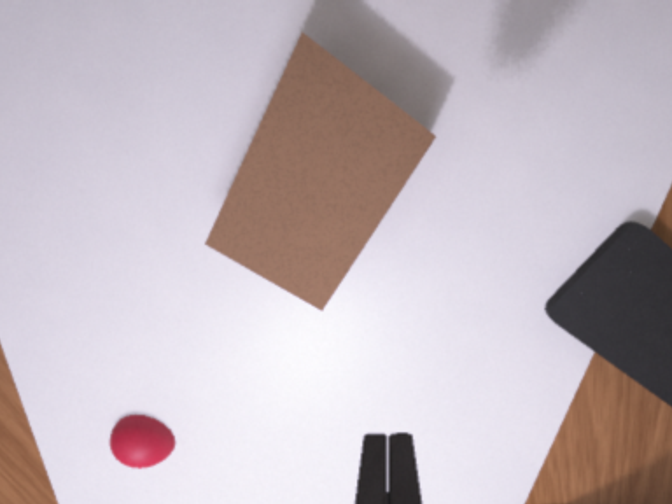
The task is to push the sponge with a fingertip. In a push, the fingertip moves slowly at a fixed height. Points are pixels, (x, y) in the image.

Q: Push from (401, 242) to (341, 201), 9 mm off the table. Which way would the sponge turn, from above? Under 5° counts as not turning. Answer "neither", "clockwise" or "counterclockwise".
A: neither
